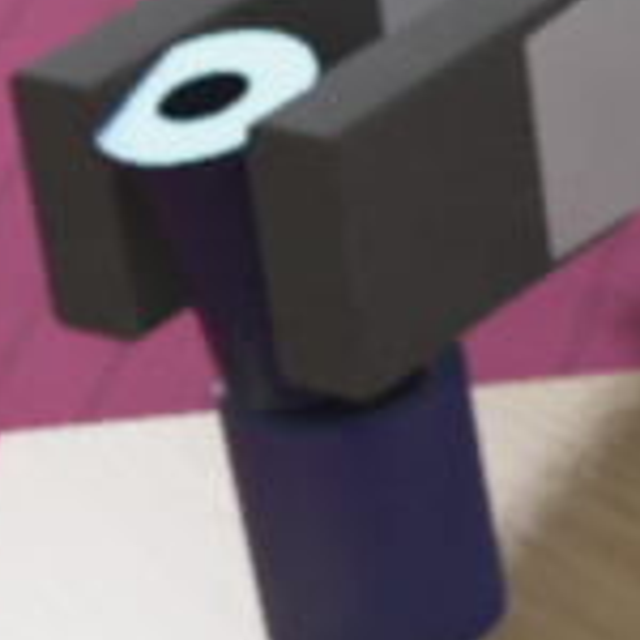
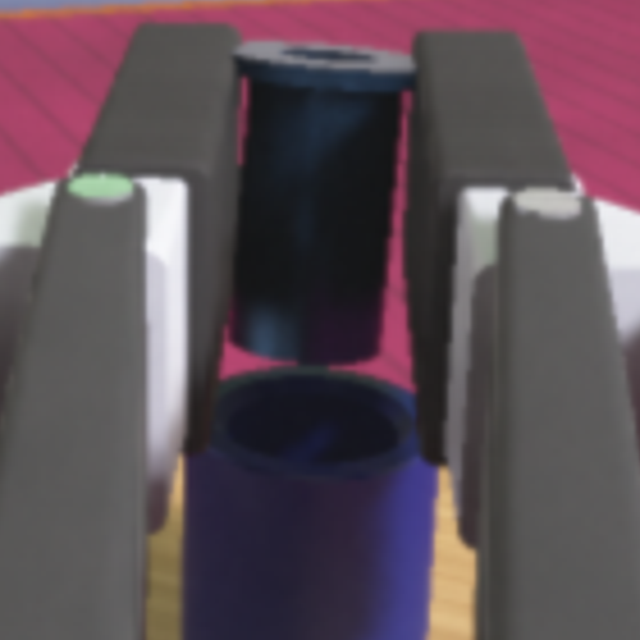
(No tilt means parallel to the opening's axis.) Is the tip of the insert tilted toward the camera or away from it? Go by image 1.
away
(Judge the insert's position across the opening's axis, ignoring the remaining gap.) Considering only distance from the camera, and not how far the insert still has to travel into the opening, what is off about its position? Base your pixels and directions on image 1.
It is too close to the camera
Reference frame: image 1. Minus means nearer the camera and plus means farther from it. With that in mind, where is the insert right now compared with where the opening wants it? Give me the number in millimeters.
-5.7 mm
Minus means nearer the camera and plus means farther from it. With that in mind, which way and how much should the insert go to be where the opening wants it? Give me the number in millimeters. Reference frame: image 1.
+5.7 mm
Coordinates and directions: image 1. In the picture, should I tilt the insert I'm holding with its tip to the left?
Yes
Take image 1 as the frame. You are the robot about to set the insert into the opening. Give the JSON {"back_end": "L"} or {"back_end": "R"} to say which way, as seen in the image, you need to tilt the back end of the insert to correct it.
{"back_end": "R"}
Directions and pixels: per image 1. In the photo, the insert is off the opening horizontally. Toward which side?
The left side
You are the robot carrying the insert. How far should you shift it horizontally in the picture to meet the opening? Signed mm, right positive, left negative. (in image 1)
+3.8 mm
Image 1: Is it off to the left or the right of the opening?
left
